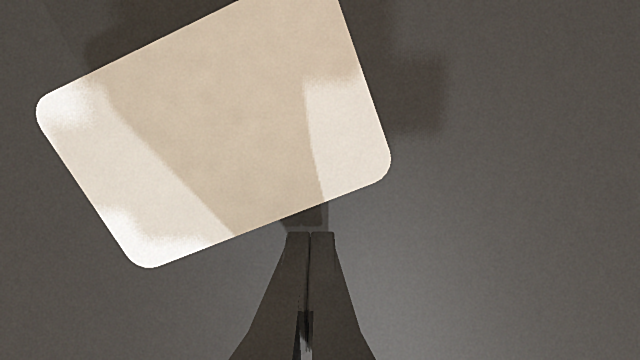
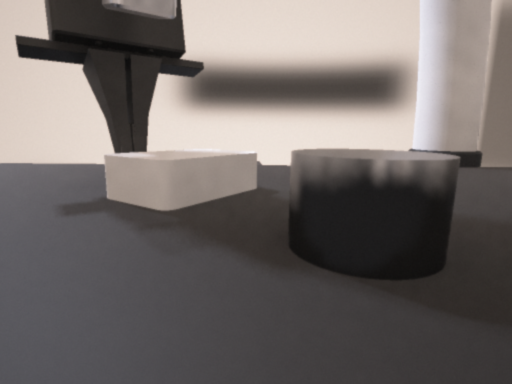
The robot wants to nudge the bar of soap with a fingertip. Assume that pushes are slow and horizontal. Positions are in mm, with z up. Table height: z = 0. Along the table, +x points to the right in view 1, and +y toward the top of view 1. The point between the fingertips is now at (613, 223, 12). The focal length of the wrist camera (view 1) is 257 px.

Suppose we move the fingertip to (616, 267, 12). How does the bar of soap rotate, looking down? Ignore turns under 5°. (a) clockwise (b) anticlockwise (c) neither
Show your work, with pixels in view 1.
The push goes from (311, 250) to (317, 136).
In view 1, it goes mostly up.
The center of mass is at (232, 136).
The push's line passes right of the center of mass.
Pushing up, right of the center of mass, turns it counterclockwise.
Answer: b

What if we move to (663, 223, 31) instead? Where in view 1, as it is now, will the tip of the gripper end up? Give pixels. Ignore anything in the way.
(467, 283)
